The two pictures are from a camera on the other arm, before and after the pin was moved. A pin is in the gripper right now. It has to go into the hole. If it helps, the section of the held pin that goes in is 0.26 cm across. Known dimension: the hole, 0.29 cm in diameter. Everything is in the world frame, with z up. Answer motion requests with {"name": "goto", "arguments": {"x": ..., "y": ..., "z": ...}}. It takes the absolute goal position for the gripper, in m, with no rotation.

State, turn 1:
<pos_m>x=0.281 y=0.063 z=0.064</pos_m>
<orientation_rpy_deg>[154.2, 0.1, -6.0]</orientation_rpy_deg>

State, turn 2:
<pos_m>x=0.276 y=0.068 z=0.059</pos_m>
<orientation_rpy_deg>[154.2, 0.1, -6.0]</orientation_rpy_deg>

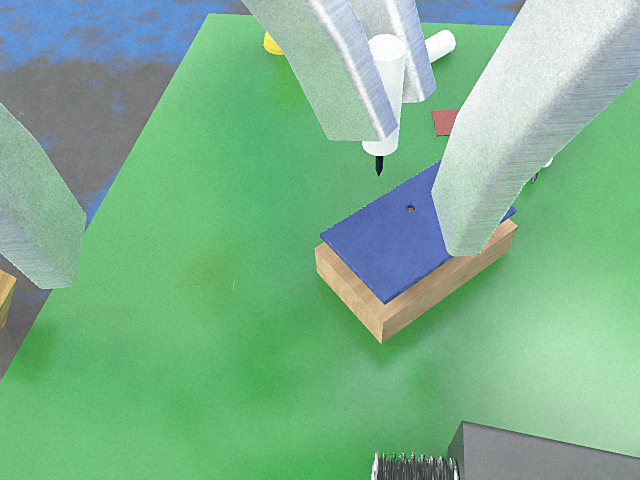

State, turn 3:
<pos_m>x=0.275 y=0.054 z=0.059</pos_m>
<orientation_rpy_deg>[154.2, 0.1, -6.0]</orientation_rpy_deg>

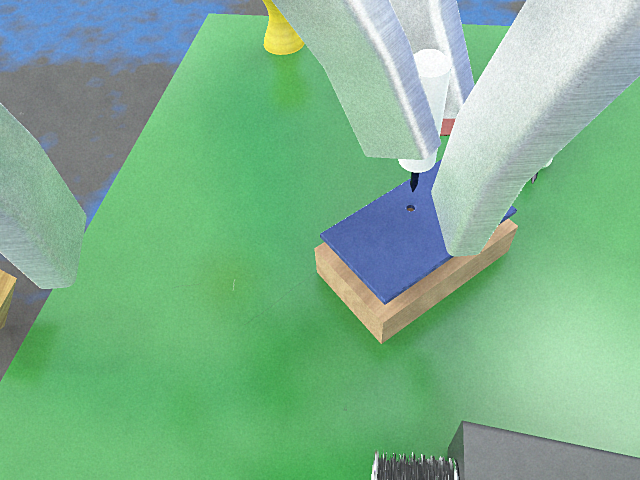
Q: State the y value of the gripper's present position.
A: 0.054
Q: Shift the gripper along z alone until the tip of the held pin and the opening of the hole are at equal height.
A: {"name": "goto", "arguments": {"x": 0.275, "y": 0.054, "z": 0.051}}
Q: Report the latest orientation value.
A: [154.2, 0.1, -6.0]
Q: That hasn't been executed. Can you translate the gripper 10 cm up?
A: {"name": "goto", "arguments": {"x": 0.275, "y": 0.054, "z": 0.159}}
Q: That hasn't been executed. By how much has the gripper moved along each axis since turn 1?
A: x=-0.006 y=-0.009 z=-0.005
